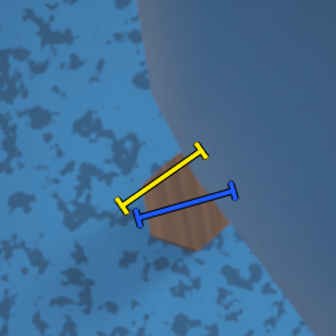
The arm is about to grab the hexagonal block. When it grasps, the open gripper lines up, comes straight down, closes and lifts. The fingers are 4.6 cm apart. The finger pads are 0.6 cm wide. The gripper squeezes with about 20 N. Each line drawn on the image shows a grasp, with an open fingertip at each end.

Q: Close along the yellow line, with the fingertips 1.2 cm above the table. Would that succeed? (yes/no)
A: no
